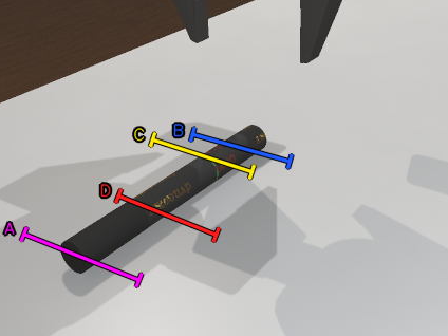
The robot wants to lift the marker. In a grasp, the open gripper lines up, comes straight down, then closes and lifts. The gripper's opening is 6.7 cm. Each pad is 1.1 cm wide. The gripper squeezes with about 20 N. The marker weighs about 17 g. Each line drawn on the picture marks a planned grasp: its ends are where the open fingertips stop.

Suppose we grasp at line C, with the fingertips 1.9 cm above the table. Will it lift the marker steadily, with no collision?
No.
